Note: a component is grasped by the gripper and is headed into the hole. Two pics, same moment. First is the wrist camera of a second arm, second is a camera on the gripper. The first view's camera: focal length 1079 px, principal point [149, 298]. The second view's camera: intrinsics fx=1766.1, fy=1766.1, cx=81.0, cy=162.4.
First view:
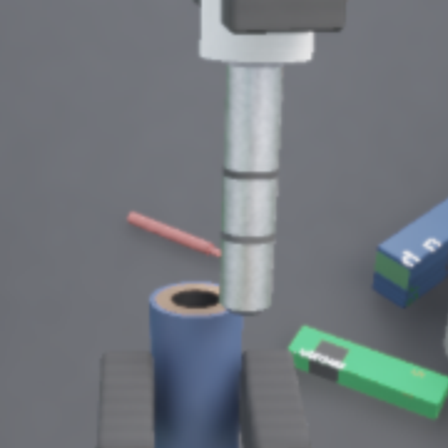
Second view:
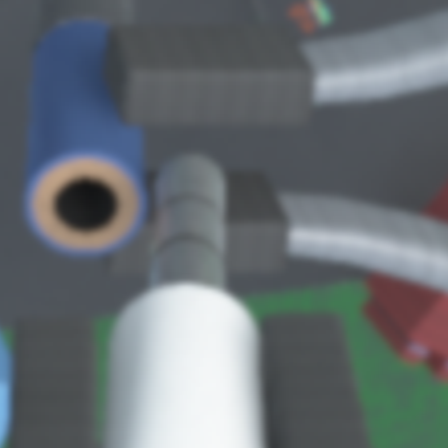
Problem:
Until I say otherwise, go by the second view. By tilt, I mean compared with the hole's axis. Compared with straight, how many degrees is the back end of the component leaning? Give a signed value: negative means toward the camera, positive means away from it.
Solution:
-2.1°
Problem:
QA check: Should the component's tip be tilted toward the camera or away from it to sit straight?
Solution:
The tip should be tilted 2.1° toward the camera.
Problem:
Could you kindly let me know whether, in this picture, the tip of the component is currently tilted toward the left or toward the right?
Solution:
The tip is tilted toward the right.
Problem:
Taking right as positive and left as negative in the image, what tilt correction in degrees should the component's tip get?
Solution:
-3.9°
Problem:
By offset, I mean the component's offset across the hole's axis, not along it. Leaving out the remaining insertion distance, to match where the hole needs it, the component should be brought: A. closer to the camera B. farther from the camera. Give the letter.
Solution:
B
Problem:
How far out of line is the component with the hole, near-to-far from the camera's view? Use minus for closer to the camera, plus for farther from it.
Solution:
-3.9 mm
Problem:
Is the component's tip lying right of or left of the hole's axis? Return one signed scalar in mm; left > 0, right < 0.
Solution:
-10.5
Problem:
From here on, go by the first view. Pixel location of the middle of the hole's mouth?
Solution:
[196, 299]
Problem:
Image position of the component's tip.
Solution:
[244, 309]
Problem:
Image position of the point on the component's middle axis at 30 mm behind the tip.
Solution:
[255, 56]
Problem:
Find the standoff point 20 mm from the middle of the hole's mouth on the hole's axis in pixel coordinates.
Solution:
[197, 149]
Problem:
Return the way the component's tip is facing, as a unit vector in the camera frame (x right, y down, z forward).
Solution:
[-0.01, 0.95, 0.31]
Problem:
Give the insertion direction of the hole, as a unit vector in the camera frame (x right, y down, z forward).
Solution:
[0.01, 0.92, 0.38]
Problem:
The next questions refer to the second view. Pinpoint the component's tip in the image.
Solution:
[190, 178]
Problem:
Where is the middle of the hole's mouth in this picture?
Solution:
[85, 204]
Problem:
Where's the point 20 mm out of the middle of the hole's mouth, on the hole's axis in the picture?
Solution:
[86, 318]
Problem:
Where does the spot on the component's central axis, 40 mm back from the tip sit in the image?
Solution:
[182, 420]
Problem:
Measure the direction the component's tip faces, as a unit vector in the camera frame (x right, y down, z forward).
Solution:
[0.07, -0.46, 0.88]
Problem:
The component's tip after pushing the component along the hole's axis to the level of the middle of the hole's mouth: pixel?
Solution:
[189, 165]
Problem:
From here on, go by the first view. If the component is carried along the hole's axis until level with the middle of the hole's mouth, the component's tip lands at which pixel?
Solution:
[244, 329]
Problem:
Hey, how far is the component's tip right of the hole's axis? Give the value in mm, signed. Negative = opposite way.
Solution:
+6.1
